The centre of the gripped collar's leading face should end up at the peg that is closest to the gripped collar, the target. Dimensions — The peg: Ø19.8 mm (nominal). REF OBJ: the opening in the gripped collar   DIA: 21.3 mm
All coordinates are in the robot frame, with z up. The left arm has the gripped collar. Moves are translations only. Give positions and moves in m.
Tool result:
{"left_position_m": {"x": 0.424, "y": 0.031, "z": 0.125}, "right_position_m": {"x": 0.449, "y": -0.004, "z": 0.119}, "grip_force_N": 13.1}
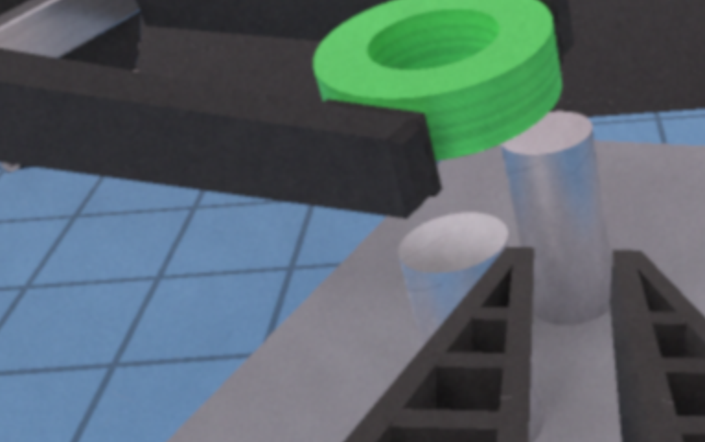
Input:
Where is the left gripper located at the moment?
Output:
{"x": 0.424, "y": 0.031, "z": 0.125}
